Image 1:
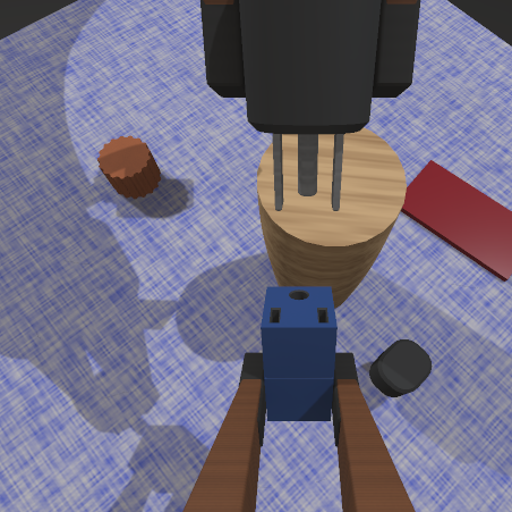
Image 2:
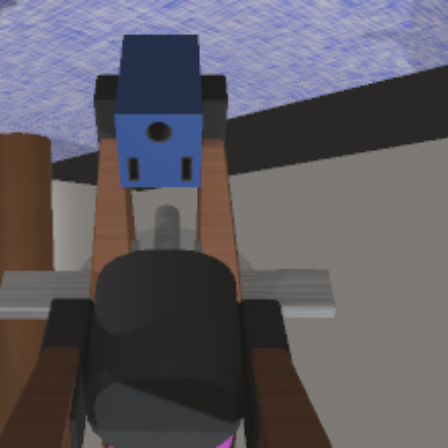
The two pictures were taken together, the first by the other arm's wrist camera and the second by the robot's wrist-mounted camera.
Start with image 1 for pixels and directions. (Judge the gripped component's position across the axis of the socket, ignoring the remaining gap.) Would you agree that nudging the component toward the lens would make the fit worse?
No
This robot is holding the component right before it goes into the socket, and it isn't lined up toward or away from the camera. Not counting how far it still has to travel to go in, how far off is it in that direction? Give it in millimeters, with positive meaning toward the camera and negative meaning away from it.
-2.0 mm
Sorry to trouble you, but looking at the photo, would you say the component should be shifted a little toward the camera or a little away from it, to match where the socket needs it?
toward
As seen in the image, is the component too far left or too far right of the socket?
Too far right
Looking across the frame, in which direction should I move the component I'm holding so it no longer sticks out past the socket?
To the left.
